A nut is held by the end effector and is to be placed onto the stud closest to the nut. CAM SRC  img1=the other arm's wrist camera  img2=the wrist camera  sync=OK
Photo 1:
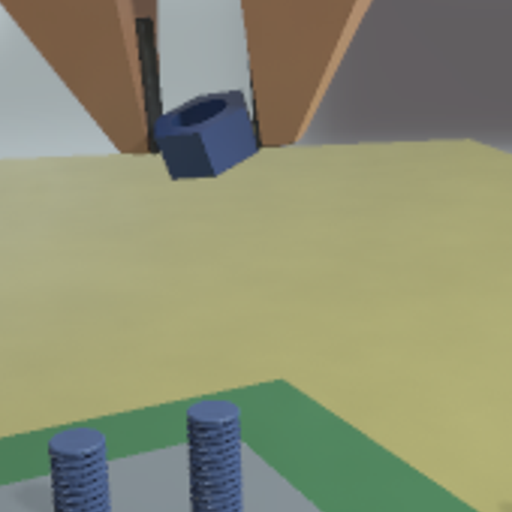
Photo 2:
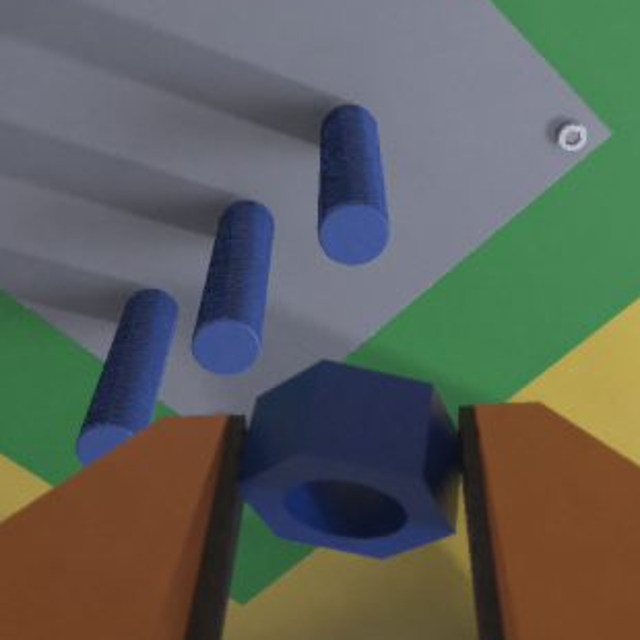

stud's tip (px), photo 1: [212, 409]
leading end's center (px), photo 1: [215, 156]
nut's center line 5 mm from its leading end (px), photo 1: [205, 131]
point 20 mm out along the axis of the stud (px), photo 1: [208, 304]
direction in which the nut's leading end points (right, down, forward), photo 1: [0.33, 0.82, 0.48]
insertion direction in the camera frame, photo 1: [0.04, 0.97, 0.25]
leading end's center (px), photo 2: [361, 416]
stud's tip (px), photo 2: [353, 235]
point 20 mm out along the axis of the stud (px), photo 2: [357, 320]
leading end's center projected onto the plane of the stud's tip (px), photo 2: [351, 188]
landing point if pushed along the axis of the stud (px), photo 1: [224, 394]

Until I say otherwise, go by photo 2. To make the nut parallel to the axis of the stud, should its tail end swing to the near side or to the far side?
near side

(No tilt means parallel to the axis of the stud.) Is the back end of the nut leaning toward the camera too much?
No

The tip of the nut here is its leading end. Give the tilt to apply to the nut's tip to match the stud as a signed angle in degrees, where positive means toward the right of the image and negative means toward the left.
-11°

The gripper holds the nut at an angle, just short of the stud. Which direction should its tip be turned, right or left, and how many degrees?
Left, 11 degrees

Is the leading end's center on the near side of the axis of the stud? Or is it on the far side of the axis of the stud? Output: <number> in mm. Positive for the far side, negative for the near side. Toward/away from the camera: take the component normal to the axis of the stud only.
-7

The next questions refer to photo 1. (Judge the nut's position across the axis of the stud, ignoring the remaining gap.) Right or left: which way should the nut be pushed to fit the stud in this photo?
It should be pushed to the left.

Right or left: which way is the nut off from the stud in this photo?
It's off to the right.
